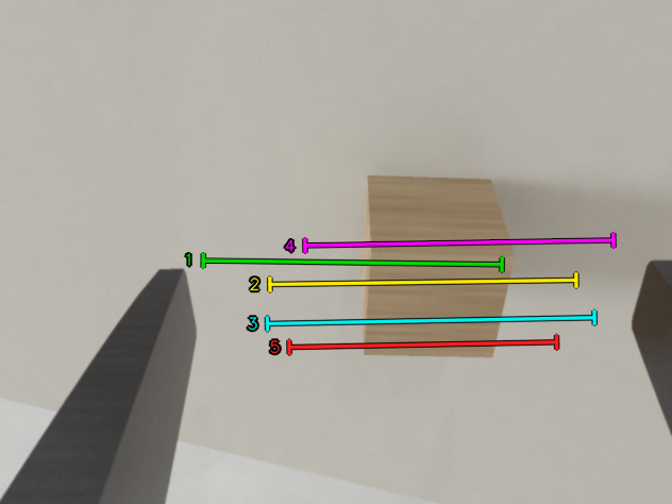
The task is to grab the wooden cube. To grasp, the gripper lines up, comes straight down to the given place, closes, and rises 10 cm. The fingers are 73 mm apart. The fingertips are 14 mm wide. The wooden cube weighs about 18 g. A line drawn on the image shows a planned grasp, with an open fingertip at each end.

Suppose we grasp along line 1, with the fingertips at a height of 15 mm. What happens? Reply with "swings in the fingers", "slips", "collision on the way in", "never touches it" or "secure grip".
secure grip
